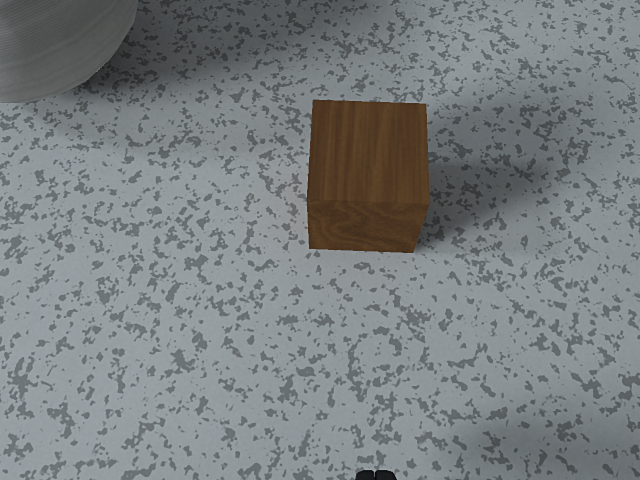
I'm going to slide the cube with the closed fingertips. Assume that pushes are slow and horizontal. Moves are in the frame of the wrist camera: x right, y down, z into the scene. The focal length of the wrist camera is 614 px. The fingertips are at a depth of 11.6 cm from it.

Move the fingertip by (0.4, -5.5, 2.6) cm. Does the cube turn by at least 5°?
Yes
